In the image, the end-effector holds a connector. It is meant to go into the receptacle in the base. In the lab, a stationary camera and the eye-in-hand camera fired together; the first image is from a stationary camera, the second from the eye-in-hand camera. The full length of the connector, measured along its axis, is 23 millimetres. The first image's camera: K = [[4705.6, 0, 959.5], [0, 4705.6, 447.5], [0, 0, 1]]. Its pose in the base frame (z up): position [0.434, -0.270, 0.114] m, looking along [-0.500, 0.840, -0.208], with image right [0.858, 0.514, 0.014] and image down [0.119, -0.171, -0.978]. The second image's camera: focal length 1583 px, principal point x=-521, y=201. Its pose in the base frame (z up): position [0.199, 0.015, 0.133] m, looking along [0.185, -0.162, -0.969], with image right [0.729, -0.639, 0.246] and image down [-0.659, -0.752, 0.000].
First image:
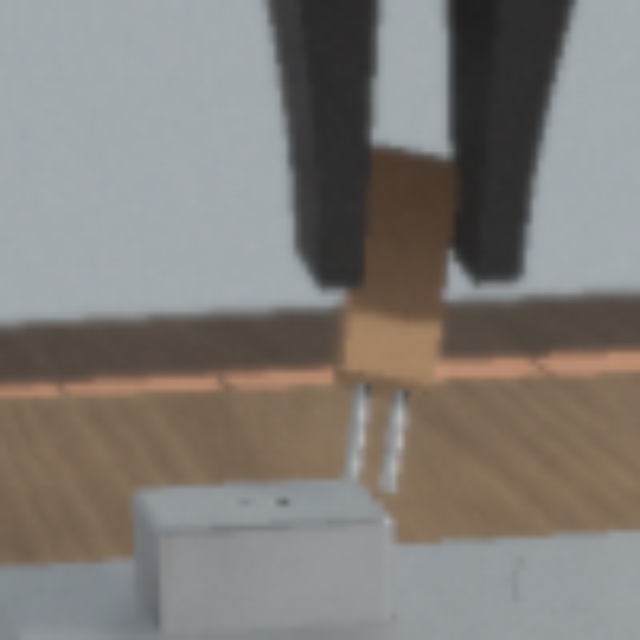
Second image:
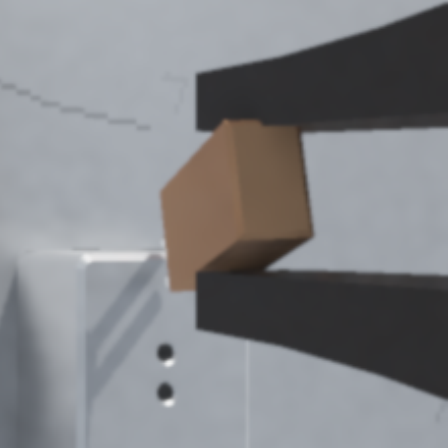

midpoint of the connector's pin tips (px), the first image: x=369, y=486
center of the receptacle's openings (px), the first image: x=261, y=502
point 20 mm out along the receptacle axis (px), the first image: x=256, y=197
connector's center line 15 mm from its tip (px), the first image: x=397, y=269
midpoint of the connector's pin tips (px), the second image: x=171, y=261
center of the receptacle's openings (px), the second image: x=167, y=373
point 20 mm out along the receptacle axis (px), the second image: x=426, y=414
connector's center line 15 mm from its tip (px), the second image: x=230, y=211
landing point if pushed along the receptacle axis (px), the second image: x=164, y=261
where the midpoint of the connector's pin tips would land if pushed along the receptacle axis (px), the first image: x=369, y=496

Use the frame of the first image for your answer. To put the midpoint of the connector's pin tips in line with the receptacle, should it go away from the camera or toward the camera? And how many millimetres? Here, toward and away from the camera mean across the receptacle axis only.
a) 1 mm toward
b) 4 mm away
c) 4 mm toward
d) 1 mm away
a

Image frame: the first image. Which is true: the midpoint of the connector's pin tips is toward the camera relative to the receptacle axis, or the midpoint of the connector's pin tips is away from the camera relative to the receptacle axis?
away

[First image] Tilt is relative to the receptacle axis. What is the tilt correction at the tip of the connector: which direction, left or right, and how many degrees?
Right, 8°

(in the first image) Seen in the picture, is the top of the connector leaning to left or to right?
right

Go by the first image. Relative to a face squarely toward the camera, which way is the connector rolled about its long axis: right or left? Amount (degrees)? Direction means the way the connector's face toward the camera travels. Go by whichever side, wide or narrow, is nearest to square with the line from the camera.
Hard to tell from this view: probably between 16° left and 39° right. A closer look or another angle would help.

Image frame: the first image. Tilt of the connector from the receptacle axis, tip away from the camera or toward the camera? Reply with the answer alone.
toward

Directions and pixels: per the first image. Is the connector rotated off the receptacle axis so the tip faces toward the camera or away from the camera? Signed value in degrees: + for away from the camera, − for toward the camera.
-28

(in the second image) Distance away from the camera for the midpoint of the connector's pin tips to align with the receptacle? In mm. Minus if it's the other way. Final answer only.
1

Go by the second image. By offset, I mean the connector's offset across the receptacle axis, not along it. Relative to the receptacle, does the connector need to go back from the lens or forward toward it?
Back from the lens, 1 mm.

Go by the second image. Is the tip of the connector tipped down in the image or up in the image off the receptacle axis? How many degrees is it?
down, 10°

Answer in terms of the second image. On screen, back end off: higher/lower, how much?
Higher, 10°
